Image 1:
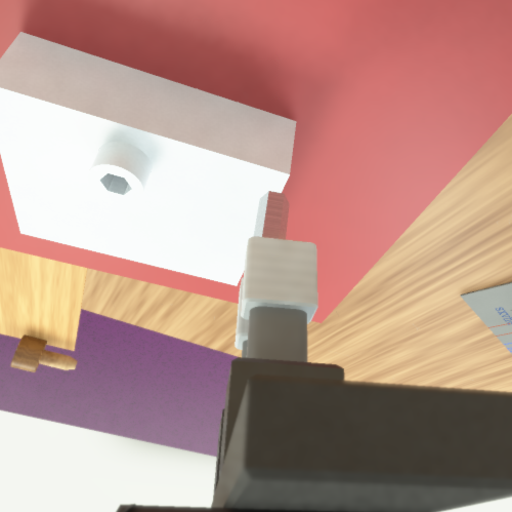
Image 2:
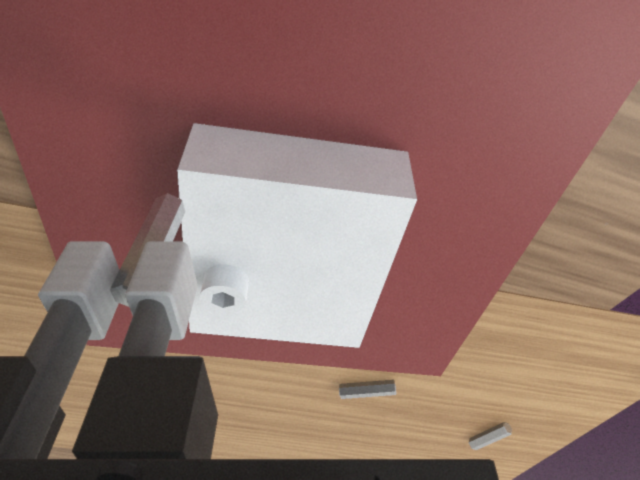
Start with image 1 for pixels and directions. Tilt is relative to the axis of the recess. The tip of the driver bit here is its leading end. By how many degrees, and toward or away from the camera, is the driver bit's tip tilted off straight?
5 degrees, away from the camera.

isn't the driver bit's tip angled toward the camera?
no

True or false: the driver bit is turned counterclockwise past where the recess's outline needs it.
True

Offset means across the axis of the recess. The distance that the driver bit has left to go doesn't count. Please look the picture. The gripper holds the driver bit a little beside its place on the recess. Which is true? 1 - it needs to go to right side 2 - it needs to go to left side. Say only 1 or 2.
2

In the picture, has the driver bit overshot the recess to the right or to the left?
It has overshot to the right.

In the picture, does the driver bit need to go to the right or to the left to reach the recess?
It needs to go to the left.
